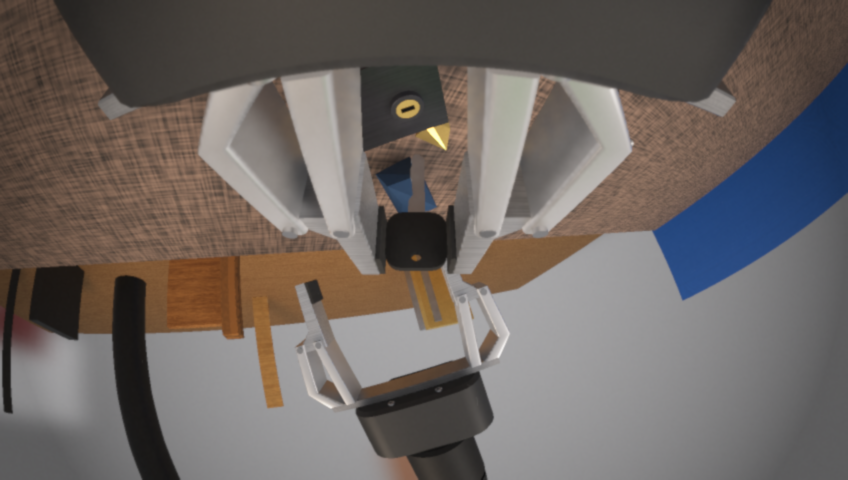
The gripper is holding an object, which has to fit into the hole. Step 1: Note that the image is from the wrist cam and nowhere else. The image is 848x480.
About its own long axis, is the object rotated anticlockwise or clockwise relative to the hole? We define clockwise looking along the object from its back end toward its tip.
Clockwise
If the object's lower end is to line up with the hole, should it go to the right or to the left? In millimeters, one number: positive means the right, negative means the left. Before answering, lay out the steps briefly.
Tip at (416, 156), hole at (407, 109)
Gap along the axis ≈ 35.1 mm
Pushed straight in, it lands at (400, 110)
Its miss has a component of 7.0 px to the left
Scale that way ≈ 1.84 px/mm
Offset = 7.0 / 1.84 = 3.8 mm
Final answer: 3.8
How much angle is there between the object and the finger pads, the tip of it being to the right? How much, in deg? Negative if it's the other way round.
0
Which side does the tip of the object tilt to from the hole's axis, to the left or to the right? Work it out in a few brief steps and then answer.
Tip at (416, 156)
50 mm back along its center line: (416, 254)
If it were straight, that would be at (448, 250)
The difference has a component of 31.5 px to the left
At about 2.52 px/mm, that's 31.5 / 2.52 = 12.5 mm
Its back end leans asin(12.5 / 50) = 14° that way, so its tip points to the right
Final answer: Right
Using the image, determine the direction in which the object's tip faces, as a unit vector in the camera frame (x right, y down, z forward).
[-0.01, -0.91, 0.41]
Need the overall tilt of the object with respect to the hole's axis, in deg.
15
